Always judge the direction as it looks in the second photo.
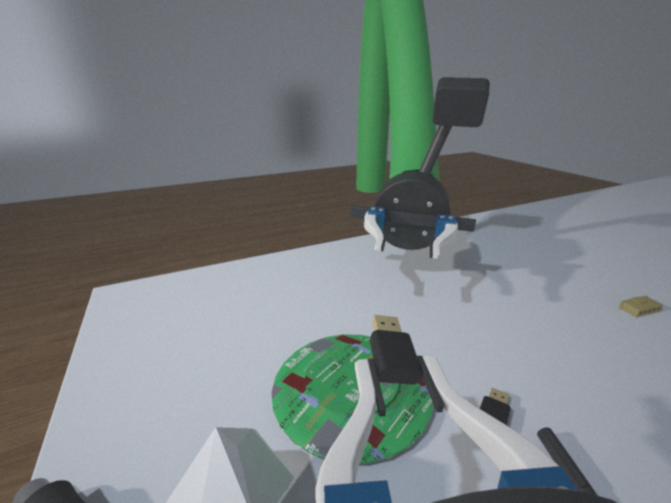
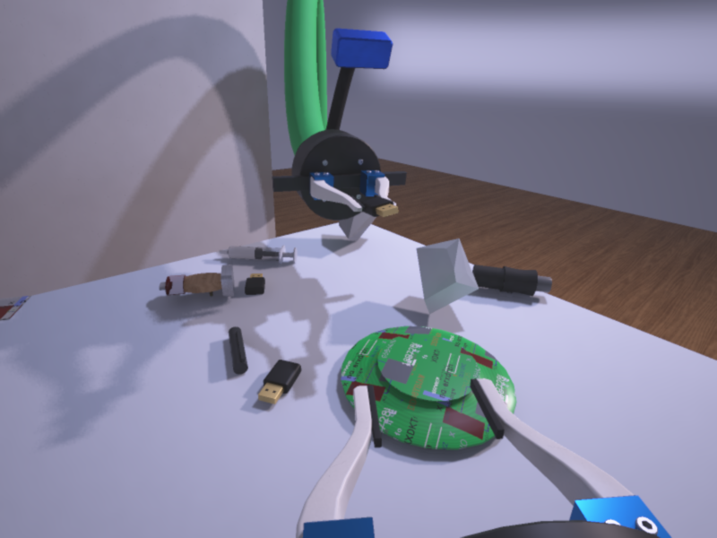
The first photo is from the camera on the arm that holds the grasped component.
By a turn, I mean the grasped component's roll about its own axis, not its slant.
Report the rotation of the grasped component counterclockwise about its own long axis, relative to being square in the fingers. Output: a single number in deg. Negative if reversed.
12
